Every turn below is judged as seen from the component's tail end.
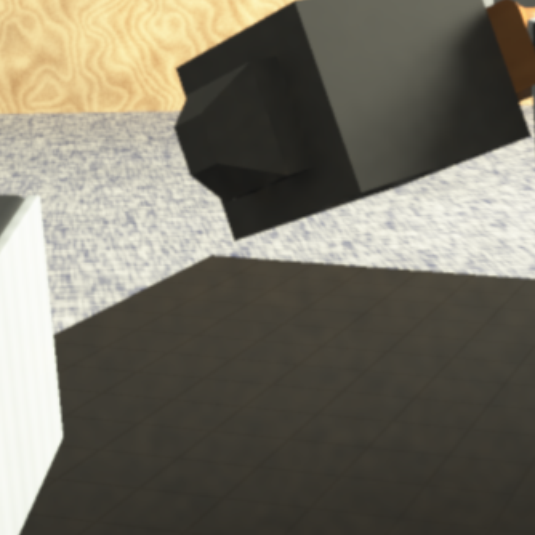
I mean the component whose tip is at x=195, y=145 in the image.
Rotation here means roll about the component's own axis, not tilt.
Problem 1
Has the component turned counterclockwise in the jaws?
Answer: no
